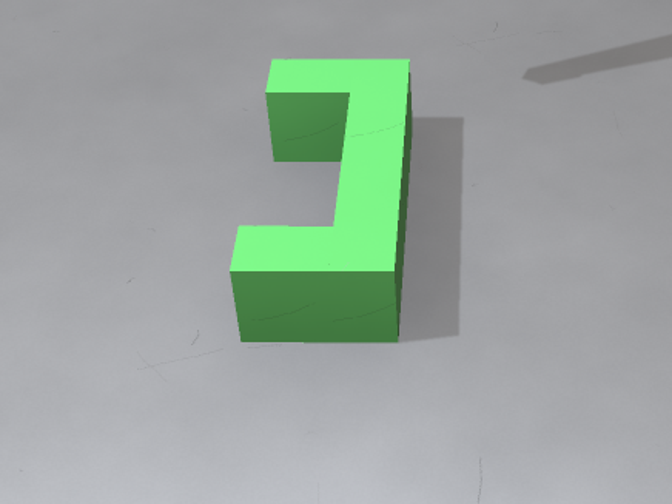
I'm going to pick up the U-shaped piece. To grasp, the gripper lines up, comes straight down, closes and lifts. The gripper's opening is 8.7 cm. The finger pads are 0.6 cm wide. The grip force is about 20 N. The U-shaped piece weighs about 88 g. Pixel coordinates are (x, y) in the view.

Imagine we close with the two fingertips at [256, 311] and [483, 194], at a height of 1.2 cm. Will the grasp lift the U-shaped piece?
No
